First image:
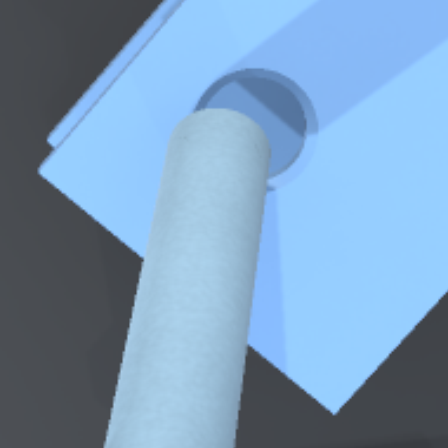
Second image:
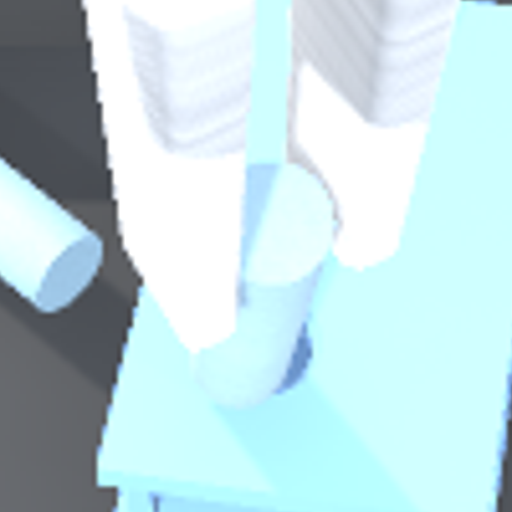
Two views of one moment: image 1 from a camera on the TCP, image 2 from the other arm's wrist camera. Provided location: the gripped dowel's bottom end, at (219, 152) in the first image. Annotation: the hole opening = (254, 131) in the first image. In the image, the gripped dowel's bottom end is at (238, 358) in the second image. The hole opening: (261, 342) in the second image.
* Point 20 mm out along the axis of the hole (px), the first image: (264, 169)
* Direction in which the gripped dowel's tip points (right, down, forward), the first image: [0.11, -0.56, 0.82]
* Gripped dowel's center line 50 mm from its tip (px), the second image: (260, 268)
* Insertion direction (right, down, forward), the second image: [0.01, 0.67, 0.74]
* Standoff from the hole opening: 2.4 mm
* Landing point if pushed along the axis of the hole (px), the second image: (239, 369)
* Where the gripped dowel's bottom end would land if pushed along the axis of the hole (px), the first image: (218, 147)
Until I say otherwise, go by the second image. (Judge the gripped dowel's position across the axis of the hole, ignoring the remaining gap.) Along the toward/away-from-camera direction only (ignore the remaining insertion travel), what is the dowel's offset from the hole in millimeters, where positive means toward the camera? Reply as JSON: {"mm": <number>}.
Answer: {"mm": 3.5}
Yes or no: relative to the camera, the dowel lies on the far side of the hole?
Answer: No
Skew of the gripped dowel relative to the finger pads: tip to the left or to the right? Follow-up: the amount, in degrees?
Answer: Right, 6.8°
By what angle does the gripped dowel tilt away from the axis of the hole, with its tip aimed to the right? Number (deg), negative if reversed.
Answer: -3.3
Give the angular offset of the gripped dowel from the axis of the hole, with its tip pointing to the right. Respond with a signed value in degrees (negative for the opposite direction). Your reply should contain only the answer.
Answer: -3.3
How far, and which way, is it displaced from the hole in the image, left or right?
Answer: 2.8 mm left
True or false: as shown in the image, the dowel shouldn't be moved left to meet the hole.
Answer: True
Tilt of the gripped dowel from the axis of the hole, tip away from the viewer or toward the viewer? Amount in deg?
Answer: Away, 22.5°
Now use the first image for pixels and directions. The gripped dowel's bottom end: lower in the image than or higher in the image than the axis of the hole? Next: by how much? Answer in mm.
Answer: Lower, 1.8 mm
